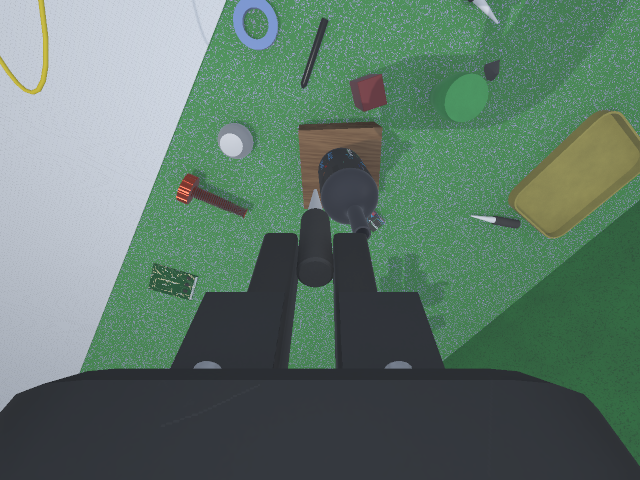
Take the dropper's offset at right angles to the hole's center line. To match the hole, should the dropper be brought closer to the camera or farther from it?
Farther
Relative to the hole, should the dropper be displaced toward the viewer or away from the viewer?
Away from the viewer
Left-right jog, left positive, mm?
-22.9 mm
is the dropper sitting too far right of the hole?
no
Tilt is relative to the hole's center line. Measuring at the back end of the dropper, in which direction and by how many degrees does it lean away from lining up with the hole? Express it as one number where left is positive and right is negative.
+2°
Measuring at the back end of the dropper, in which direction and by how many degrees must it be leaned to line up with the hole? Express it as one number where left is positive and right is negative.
-2°
